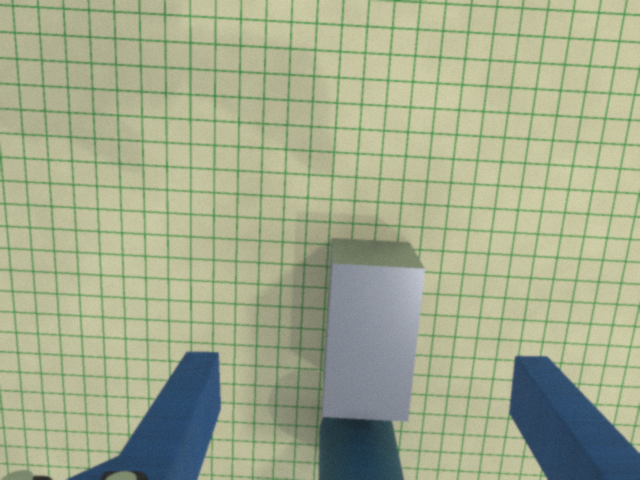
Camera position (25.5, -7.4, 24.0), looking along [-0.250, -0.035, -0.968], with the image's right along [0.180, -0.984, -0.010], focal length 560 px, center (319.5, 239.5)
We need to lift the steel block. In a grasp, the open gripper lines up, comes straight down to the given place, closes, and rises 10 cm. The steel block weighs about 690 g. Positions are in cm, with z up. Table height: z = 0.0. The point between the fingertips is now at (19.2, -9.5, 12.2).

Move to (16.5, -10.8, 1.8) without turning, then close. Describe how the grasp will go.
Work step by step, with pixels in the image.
Open fingertips: (285, 322) and (445, 324)
Their height above the table: 1.8 cm
Way in: clear.
The fingers overlap it by 2.0 cm from their tips.
Width at the pads: 3.4 cm
Once gripped, the pads press on it head-on.
Weight: about 690 g
Center of mass: (368, 325), 0.1 cm horizontally from the middle of where it's gripped
The pads can hold that.
Answer: It's held firmly, and lifts cleanly.

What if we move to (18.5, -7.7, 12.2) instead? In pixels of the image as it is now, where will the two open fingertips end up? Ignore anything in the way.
(137, 393) and (426, 397)

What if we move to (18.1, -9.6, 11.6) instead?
(222, 409) and (494, 413)

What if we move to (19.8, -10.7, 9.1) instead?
(283, 315) and (521, 318)

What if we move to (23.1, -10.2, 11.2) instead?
(277, 217) and (569, 220)

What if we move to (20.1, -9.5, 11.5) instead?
(230, 333) and (511, 336)

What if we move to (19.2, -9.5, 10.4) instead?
(232, 346) and (489, 350)

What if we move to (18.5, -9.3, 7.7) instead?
(235, 328) and (451, 331)
